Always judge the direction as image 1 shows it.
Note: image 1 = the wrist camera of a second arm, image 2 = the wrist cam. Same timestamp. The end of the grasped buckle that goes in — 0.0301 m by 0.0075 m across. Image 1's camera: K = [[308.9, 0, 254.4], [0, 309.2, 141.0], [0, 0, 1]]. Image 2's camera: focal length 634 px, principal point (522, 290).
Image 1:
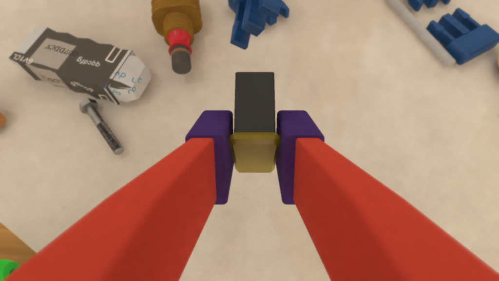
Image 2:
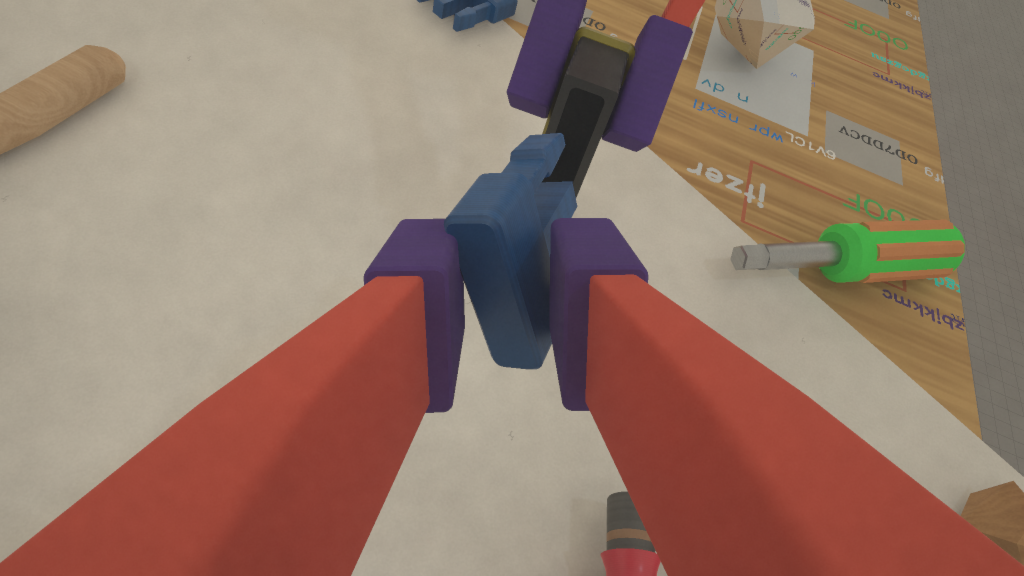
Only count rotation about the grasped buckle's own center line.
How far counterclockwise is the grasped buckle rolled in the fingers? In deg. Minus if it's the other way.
-15
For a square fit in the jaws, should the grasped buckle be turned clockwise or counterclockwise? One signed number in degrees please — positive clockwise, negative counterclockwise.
-15
